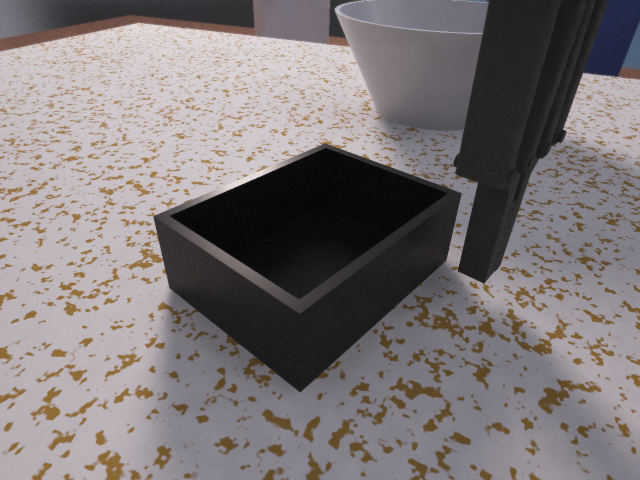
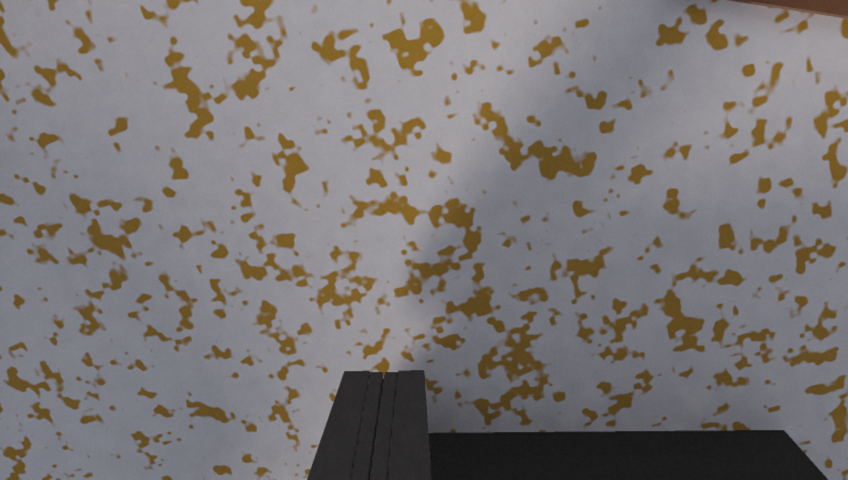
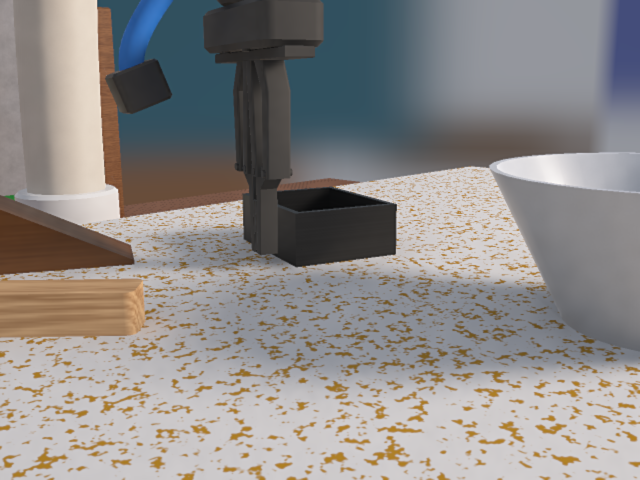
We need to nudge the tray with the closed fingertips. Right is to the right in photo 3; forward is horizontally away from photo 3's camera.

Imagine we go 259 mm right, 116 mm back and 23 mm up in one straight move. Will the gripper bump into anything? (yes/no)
yes
